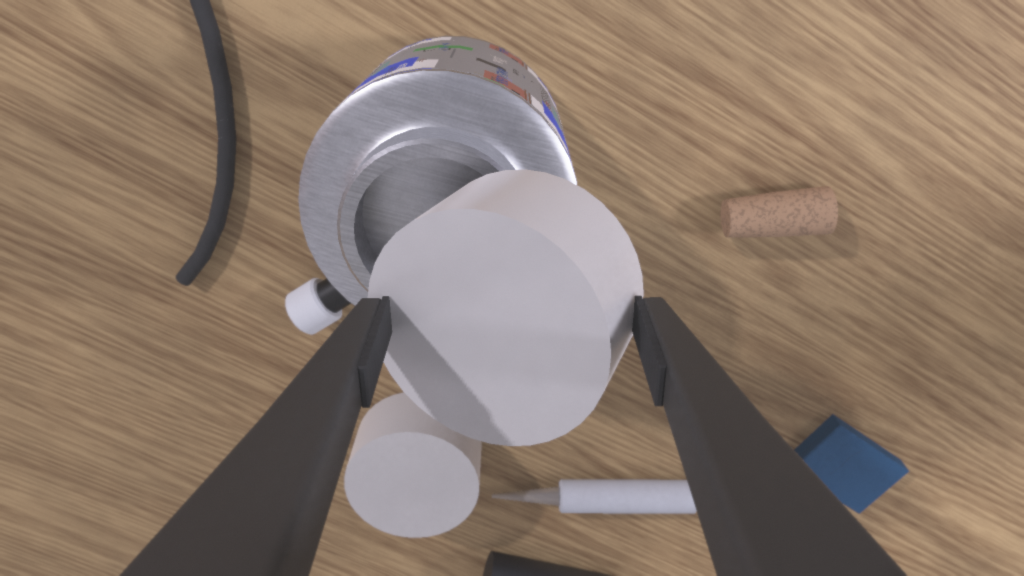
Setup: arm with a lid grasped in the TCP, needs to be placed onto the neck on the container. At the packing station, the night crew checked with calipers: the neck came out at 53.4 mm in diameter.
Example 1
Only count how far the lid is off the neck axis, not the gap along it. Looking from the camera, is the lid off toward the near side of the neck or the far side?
Far side

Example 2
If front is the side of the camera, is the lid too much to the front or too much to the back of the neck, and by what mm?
Too much to the back, 2.3 mm.

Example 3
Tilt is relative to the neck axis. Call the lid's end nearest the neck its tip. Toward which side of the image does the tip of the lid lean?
Right

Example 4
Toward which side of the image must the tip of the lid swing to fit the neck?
Left

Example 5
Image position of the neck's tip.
(434, 235)

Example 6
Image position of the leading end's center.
(530, 280)

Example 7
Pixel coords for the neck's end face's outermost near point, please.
(439, 144)

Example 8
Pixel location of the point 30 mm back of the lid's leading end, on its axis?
(483, 334)

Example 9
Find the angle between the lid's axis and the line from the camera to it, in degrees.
32°

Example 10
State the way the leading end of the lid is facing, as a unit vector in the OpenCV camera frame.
[0.36, -0.40, 0.84]

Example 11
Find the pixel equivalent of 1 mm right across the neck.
3.7

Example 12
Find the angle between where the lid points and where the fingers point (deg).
22°

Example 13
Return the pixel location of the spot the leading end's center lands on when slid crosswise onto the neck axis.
(427, 262)

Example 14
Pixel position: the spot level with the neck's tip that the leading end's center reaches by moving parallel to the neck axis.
(529, 252)
